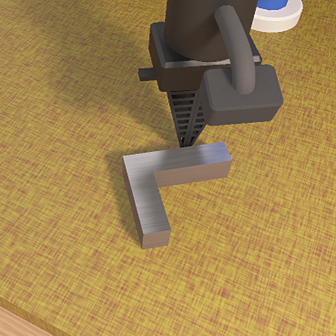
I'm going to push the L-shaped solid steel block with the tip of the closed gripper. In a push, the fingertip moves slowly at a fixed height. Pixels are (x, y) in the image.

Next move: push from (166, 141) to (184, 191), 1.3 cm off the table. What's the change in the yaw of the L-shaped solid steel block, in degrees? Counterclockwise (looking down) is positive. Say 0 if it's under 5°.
-20

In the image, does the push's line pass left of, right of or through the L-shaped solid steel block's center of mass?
Right of it

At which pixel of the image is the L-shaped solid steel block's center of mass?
(165, 182)

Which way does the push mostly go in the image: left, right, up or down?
down
